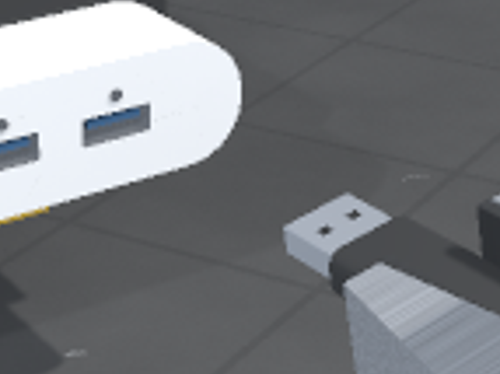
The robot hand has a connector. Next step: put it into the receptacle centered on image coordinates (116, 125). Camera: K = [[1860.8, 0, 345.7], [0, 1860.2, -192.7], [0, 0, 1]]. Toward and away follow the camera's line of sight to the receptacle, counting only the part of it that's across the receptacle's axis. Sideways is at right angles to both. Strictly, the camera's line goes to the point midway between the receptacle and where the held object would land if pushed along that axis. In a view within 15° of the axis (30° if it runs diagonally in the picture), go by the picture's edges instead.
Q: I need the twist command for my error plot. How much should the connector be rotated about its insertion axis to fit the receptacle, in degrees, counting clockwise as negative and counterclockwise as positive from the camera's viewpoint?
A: -9°
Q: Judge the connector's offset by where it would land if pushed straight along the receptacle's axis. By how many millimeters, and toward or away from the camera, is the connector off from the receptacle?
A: 10.9 mm away from the camera.
